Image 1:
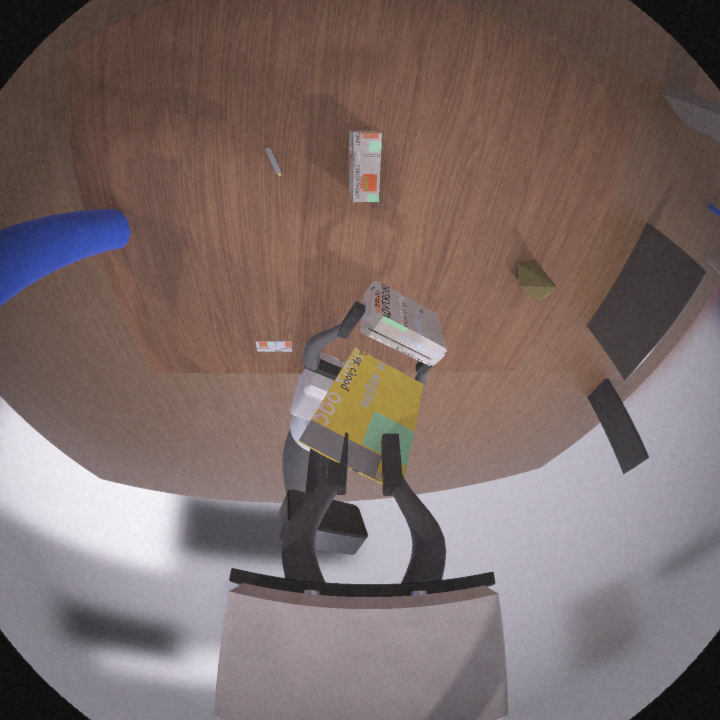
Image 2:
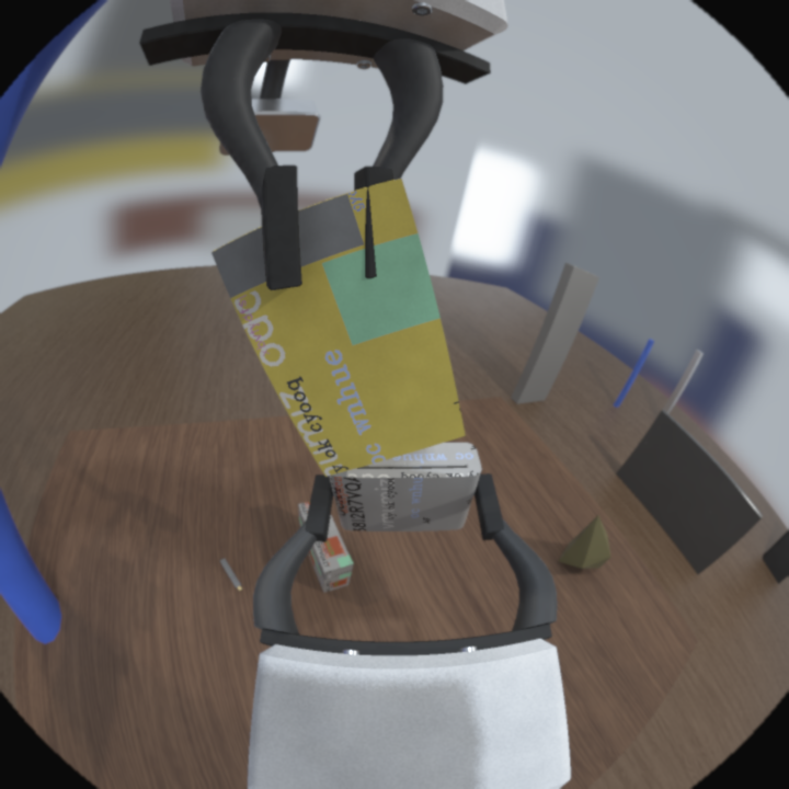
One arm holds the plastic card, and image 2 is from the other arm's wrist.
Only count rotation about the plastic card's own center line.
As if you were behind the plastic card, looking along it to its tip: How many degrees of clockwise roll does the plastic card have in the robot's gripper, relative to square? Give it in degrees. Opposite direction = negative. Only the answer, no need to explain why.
21

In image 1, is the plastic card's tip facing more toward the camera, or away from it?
Away

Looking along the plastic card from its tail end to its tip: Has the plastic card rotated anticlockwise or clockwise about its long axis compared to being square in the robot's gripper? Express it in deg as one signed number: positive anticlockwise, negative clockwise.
-21
